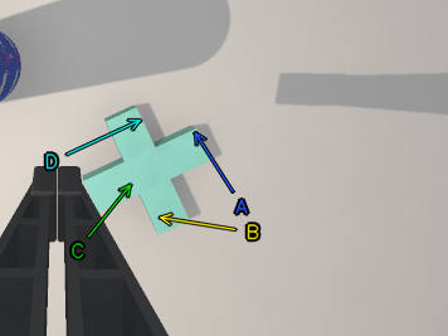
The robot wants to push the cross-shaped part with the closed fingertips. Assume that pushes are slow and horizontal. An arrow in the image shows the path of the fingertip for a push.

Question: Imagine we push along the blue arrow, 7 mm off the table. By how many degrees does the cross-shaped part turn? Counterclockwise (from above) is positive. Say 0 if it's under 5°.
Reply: 28
